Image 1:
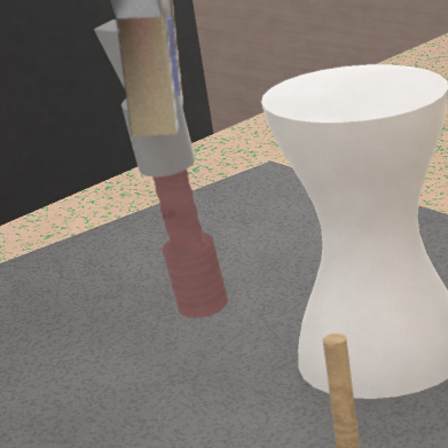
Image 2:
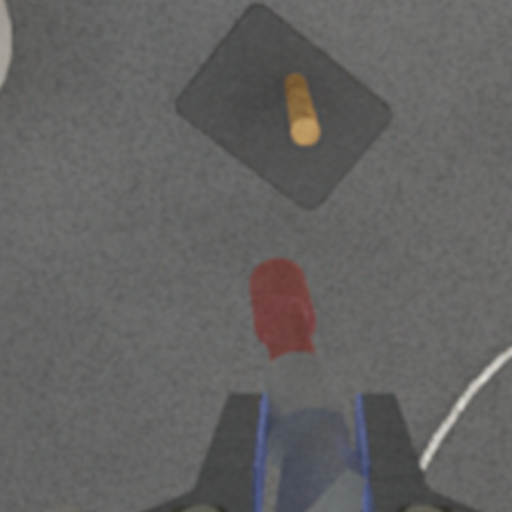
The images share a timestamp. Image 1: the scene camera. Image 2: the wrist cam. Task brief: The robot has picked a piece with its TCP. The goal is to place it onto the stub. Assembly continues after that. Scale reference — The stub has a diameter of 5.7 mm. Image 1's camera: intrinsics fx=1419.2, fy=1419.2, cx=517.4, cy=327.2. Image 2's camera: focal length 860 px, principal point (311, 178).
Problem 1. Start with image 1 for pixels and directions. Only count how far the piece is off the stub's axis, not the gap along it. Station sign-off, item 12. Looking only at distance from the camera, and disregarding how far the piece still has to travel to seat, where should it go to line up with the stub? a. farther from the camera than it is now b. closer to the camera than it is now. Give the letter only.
b

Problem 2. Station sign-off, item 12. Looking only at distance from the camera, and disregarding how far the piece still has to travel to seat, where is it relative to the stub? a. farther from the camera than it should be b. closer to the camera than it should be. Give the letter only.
a

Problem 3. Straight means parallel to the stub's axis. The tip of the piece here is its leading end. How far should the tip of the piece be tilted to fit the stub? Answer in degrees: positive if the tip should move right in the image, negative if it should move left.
-4°

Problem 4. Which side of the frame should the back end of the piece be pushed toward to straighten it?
Right

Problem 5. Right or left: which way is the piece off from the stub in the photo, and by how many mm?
Left, 29 mm

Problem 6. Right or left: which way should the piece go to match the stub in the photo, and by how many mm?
Right, 29 mm

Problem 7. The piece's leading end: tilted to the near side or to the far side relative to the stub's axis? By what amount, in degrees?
Far side, 4°

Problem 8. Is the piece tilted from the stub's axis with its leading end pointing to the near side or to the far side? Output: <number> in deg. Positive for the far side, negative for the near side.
4
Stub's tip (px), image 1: (334, 338)
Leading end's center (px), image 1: (203, 305)
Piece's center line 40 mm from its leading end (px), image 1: (163, 151)
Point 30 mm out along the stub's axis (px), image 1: (319, 222)
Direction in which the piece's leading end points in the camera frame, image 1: [0.11, 0.85, 0.52]
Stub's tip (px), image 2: (305, 131)
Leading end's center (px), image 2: (277, 283)
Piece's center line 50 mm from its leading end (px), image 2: (307, 433)
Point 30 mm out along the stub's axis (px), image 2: (314, 170)
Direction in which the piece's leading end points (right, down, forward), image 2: [-0.13, -0.34, 0.93]
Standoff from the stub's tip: 10 mm
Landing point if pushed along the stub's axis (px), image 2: (276, 265)
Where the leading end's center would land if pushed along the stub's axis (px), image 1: (209, 342)

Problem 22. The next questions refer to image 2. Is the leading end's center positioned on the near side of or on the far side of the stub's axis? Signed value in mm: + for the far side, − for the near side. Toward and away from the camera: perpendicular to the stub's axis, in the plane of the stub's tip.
29

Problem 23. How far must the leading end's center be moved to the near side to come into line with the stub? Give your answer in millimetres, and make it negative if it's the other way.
29

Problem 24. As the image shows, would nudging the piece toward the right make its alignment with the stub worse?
No

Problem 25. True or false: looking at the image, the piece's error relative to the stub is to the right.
False
